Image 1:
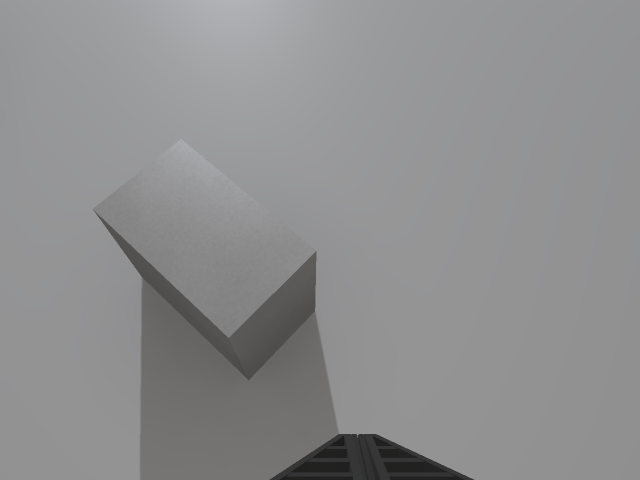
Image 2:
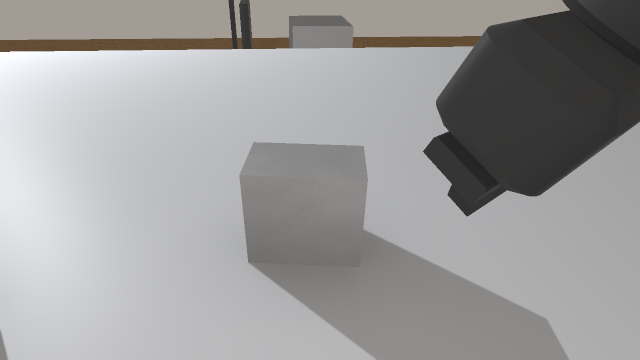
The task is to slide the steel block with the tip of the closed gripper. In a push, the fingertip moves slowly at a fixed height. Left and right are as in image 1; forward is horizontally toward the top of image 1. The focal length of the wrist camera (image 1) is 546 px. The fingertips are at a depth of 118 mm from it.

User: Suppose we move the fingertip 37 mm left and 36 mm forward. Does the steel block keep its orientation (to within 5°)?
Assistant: No.

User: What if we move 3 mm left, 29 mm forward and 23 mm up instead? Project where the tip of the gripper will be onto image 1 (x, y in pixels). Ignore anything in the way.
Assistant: (345, 295)

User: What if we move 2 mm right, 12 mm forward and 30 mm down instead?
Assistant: (355, 420)

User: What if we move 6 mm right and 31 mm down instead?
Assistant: (370, 468)

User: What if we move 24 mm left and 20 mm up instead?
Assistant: (235, 449)

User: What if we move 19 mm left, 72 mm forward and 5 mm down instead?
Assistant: (280, 188)

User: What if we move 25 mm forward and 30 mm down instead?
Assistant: (347, 374)
